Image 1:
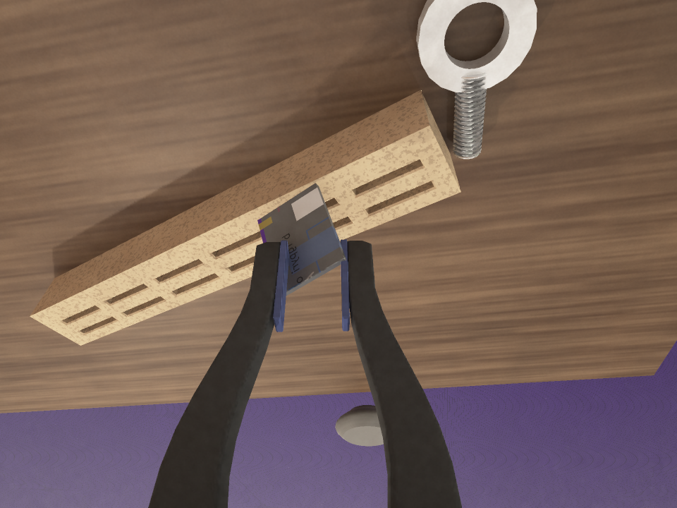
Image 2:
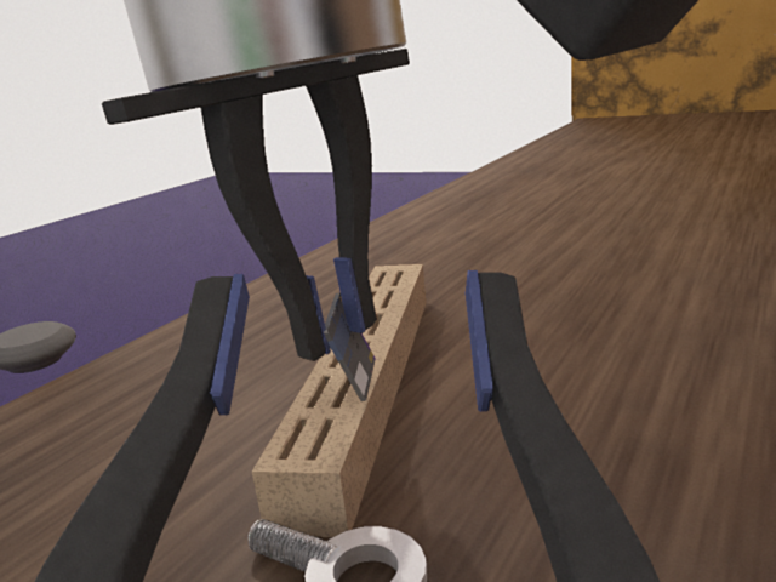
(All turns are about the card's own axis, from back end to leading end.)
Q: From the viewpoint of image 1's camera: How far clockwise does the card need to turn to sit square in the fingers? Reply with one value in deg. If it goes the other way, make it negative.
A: 29
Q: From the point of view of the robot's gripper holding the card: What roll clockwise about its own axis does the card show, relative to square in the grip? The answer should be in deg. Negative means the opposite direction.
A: -29
